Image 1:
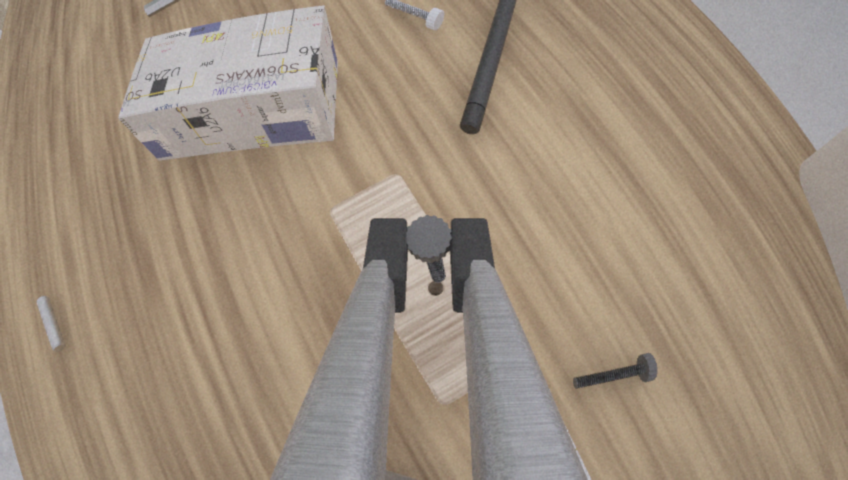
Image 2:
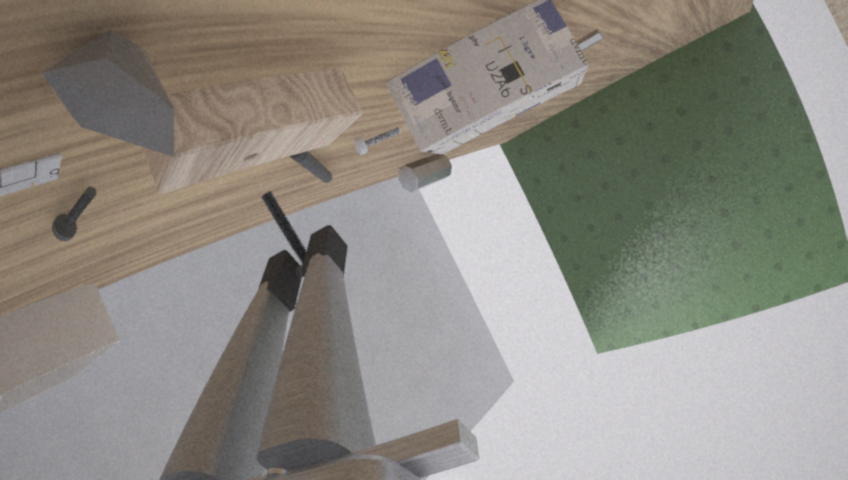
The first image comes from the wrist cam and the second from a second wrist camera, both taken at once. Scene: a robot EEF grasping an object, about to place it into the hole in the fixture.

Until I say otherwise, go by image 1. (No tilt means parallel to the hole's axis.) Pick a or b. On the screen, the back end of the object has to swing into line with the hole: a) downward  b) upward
a
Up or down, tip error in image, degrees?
Down 2°
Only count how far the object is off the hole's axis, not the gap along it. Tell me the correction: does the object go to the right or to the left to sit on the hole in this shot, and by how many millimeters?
To the left, 1 millimeter
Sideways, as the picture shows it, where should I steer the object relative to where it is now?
Further left
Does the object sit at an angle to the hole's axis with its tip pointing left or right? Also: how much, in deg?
right, 5°
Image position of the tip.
x=438, y=275
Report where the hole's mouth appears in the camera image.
x=435, y=287
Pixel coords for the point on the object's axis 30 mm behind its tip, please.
x=429, y=242
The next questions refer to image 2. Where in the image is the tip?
x=266, y=194
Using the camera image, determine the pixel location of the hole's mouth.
x=251, y=157
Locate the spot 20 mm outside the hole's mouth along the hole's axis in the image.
x=271, y=202
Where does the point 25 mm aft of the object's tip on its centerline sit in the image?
x=299, y=249
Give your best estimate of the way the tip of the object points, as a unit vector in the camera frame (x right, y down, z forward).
[-0.53, -0.84, -0.05]
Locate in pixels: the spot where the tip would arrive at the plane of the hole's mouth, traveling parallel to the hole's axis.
x=250, y=158
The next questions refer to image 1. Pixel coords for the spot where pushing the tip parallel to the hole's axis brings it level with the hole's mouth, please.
x=437, y=287
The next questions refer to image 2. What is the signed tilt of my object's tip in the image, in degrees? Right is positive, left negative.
-6°
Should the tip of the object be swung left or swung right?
It should be swung right.
